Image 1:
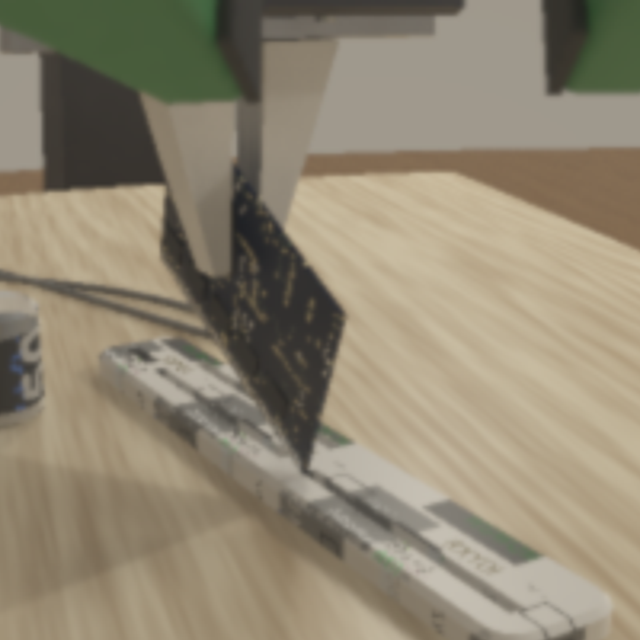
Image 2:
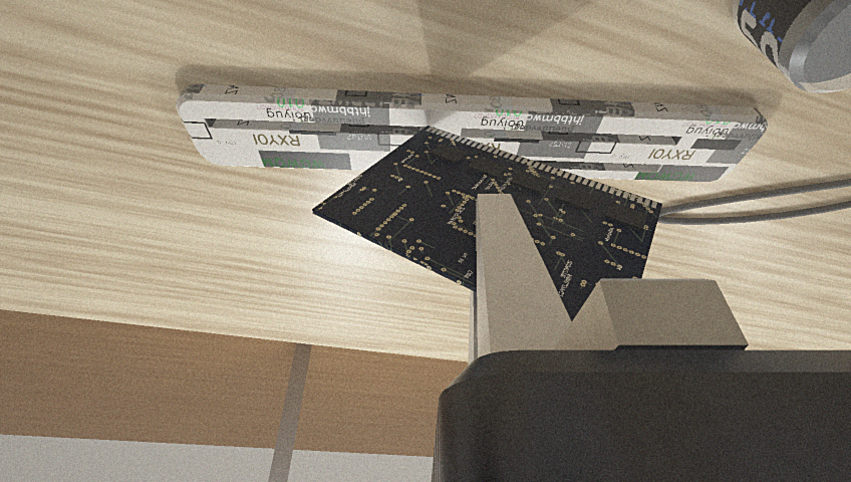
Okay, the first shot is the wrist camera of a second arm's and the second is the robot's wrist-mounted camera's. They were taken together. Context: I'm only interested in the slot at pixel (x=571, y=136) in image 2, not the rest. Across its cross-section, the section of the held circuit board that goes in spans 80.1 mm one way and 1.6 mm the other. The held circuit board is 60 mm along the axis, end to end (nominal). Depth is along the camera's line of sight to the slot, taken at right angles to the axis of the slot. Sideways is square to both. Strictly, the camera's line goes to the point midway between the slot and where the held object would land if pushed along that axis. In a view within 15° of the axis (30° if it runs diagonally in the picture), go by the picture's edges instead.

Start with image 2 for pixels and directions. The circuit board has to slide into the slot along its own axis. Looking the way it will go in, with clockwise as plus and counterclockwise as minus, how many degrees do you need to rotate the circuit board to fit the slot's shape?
+2.6°
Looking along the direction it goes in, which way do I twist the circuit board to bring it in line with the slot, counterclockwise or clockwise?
Twist it 2.6° clockwise.
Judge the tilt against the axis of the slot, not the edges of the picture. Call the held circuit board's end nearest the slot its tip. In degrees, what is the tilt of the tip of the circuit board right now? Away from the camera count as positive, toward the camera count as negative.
+24.6°
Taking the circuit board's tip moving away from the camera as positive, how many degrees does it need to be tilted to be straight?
-24.6°
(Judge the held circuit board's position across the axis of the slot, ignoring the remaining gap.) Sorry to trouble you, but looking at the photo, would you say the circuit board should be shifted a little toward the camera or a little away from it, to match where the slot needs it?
away
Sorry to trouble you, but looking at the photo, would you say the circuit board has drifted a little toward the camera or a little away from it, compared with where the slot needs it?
toward
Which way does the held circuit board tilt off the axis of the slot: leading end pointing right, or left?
right
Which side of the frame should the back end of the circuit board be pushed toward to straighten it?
Right
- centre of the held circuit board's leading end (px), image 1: (228, 359)
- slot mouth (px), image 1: (216, 408)
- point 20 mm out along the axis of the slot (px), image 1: (214, 340)
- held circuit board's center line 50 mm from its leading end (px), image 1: (248, 222)
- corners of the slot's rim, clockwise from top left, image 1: (152, 369), (163, 367), (293, 455), (280, 458)
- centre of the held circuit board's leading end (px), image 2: (531, 162)
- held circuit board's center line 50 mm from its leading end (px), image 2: (461, 249)
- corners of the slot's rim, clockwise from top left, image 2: (462, 128), (681, 136), (676, 144), (460, 136)
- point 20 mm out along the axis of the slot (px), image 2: (584, 174)
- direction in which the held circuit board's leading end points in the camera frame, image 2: [0.52, -0.56, 0.64]
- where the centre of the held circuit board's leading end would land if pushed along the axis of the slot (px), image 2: (522, 122)
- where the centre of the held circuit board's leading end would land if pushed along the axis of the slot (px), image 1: (230, 434)
